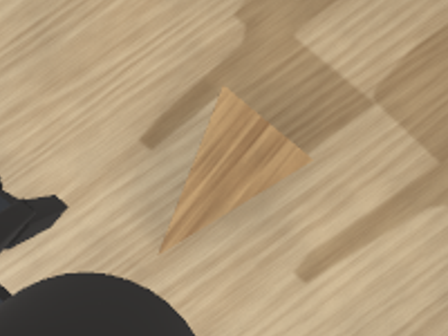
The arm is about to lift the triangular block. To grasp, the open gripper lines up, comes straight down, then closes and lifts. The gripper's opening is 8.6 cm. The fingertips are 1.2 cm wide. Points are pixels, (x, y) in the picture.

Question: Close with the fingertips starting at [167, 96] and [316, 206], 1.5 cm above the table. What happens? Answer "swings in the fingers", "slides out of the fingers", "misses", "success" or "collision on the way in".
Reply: success
